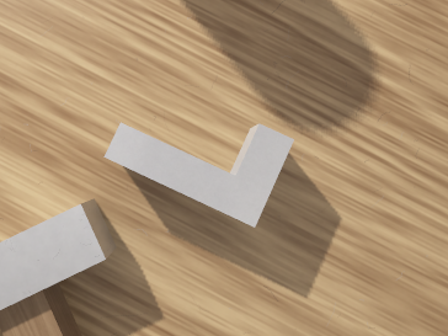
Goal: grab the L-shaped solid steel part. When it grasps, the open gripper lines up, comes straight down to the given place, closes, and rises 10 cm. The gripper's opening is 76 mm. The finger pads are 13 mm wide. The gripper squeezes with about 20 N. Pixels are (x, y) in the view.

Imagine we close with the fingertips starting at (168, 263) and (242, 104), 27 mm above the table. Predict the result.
It's held firmly, and lifts cleanly.
